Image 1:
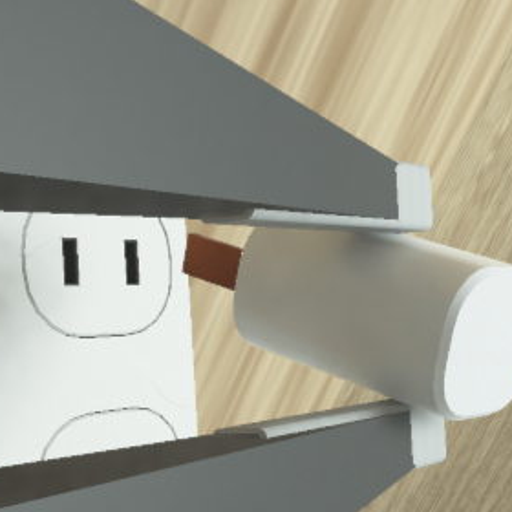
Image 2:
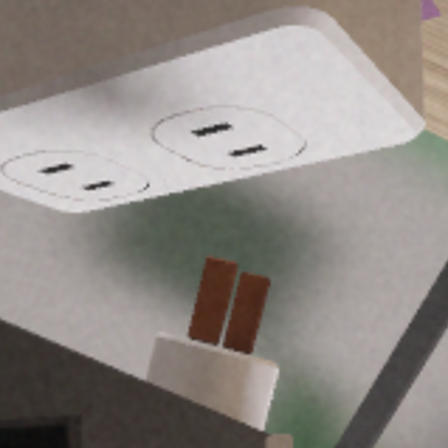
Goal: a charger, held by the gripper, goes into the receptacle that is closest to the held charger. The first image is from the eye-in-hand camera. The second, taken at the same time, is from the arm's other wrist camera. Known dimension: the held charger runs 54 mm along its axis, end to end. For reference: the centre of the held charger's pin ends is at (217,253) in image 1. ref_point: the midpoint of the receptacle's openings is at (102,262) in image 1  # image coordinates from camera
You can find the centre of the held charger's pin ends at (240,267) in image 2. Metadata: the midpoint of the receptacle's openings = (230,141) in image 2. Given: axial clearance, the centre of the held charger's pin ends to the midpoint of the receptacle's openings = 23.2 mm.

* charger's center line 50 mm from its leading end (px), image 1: (473,337)
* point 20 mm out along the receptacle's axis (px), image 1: (192,253)
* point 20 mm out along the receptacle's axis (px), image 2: (234,248)
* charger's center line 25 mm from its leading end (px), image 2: (208,395)
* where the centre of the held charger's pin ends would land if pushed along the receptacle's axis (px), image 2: (235,144)
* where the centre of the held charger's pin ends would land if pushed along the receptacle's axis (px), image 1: (113,263)
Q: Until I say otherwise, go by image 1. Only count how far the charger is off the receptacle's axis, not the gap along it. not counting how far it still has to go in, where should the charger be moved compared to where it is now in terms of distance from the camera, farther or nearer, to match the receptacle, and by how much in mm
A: nearer, 2 mm
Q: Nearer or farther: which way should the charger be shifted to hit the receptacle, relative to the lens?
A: Nearer
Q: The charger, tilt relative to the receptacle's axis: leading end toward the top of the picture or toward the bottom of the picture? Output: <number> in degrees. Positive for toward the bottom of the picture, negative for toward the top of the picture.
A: -17
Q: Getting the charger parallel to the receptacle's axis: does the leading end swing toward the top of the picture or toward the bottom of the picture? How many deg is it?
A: down, 17°
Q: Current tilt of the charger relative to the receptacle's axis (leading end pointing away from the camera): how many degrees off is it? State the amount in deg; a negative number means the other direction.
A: 5
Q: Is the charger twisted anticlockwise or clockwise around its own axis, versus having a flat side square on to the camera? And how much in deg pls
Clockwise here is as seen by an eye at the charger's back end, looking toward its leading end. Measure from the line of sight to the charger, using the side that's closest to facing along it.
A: anticlockwise, 12°
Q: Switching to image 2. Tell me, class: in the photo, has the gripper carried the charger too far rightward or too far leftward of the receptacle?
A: It has carried it too far rightward.
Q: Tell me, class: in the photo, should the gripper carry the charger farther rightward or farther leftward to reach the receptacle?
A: It should carry it farther leftward.
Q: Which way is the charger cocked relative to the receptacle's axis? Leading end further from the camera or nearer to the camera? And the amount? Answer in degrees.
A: nearer, 6°
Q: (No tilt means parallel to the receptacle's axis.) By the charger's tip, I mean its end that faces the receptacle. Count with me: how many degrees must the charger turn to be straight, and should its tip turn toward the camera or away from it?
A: 6 degrees, away from the camera.
